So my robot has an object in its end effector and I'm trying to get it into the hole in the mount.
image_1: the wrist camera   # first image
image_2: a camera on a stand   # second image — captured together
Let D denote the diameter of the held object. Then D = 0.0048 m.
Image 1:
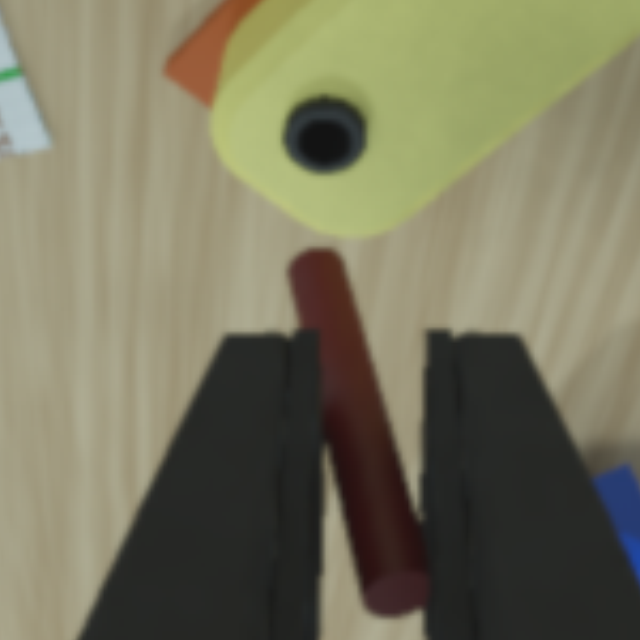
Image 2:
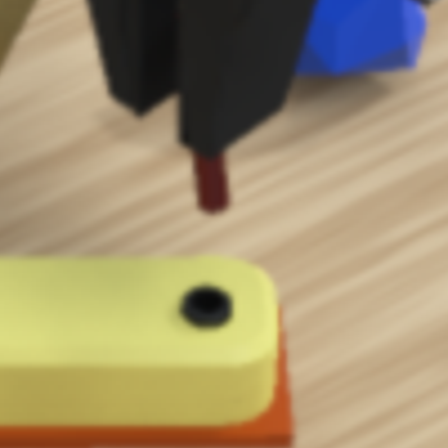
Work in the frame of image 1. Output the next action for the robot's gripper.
Swing the object's tail end 11° left, pivoting on its leading end. Then push it straight in.
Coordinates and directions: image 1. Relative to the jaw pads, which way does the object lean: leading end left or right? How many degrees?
11° left
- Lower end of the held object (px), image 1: (316, 270)
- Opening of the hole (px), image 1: (324, 142)
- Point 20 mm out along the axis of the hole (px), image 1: (316, 277)
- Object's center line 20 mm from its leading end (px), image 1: (362, 450)
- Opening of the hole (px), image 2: (207, 301)
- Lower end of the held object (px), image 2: (214, 204)
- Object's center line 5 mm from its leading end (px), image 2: (210, 175)
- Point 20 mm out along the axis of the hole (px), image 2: (213, 199)
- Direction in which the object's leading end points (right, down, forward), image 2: [0.13, 0.83, 0.55]
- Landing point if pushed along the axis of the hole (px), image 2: (207, 301)
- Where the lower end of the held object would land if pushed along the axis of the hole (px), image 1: (323, 142)
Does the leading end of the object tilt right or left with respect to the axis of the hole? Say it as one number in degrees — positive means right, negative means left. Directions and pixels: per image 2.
8
